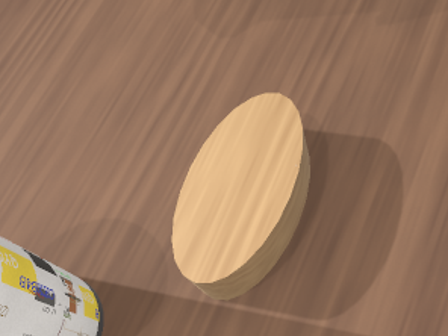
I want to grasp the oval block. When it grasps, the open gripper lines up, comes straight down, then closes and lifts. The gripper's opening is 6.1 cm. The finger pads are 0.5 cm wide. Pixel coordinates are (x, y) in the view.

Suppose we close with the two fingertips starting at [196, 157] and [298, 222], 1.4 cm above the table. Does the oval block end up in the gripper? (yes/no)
yes
